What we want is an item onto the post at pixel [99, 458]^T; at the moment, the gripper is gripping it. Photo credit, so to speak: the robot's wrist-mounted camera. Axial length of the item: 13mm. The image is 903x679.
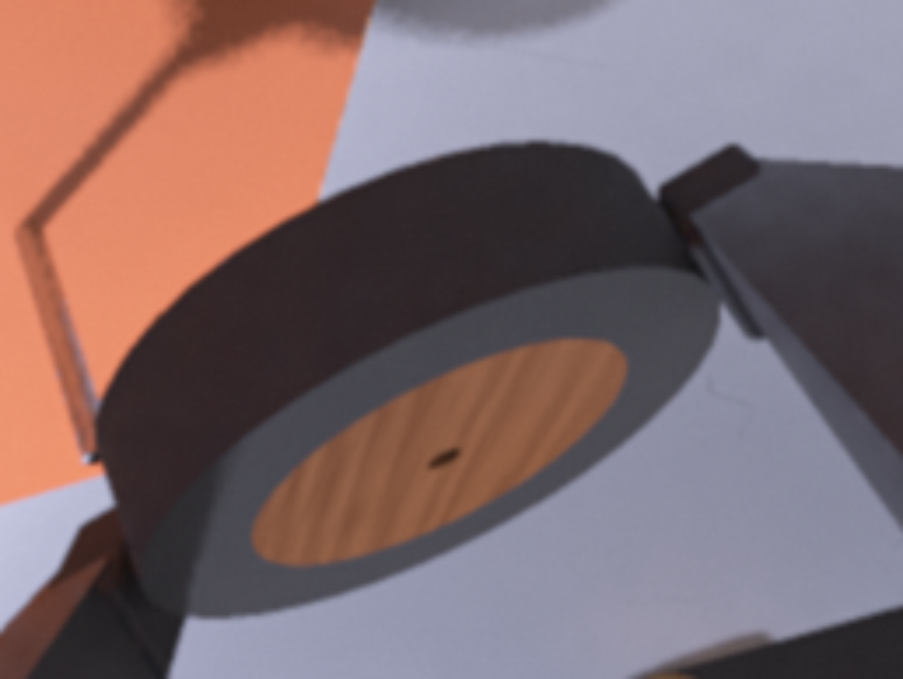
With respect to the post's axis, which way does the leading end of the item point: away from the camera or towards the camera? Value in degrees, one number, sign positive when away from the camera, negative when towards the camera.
0
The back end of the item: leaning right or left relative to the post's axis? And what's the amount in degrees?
right, 1 deg
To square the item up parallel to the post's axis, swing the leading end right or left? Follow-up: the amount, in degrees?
right, 1 deg
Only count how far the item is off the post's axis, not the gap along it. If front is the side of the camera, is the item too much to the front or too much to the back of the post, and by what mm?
Too much to the front, 8.3 mm.
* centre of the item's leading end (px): [381, 327]
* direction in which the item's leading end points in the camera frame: [-0.41, -0.73, 0.55]
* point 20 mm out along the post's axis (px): [168, 675]
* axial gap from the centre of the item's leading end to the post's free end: 2.7 mm
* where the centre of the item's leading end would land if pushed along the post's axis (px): [370, 302]
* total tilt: 1 deg
